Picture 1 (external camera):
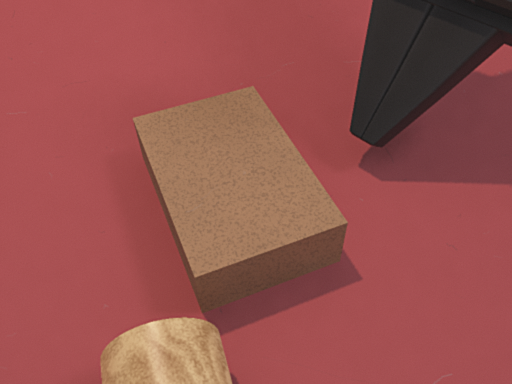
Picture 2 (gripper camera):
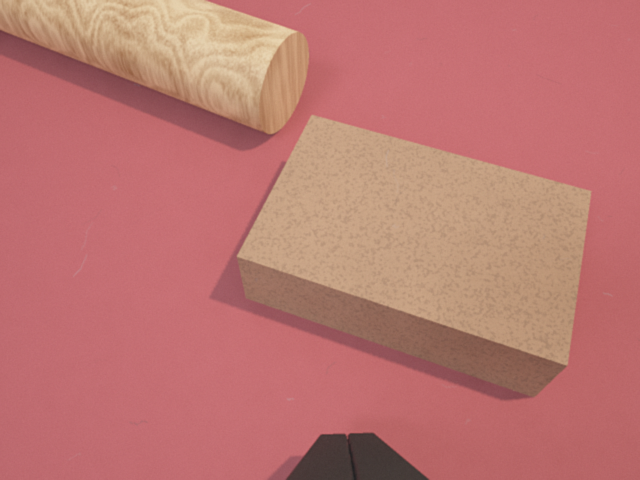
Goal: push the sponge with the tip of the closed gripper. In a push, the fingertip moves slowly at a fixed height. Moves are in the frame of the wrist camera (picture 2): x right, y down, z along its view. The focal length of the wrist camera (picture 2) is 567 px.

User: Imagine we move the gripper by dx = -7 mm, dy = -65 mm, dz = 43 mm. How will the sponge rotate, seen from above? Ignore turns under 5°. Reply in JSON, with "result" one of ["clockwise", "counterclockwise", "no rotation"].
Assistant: {"result": "clockwise"}

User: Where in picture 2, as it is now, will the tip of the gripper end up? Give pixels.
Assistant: [322, 218]

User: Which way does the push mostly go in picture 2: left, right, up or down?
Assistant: up

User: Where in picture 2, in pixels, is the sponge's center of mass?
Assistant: [414, 245]

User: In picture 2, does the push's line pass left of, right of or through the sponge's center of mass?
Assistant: Left of it

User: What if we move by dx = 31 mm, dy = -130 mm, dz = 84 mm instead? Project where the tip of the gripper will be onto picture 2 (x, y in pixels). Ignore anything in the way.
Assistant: [410, 67]

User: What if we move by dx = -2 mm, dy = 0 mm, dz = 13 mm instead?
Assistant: [338, 438]
